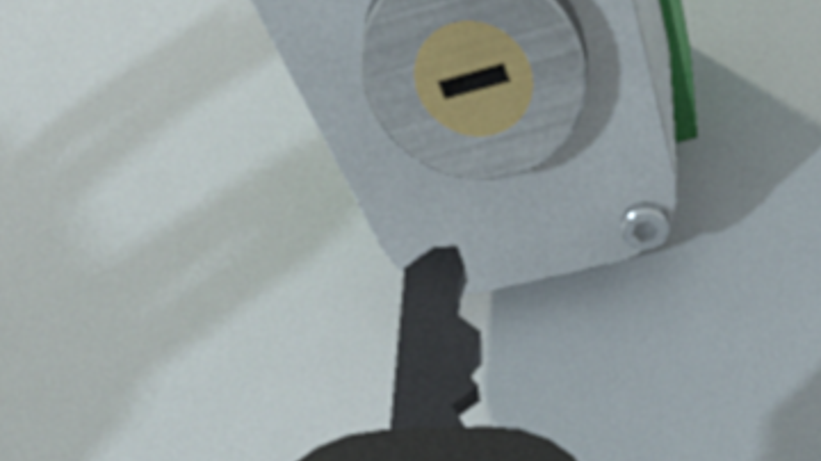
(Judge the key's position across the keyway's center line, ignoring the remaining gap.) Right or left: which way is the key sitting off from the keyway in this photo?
left
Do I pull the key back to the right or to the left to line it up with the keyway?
right
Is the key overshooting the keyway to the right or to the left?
left
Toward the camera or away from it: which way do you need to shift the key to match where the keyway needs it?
Away
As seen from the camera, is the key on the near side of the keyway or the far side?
near
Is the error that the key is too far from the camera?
No
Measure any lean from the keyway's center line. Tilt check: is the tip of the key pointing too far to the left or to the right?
left
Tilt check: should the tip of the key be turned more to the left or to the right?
right
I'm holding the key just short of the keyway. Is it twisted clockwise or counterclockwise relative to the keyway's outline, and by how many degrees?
Clockwise, 15 degrees.
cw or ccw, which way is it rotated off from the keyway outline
cw
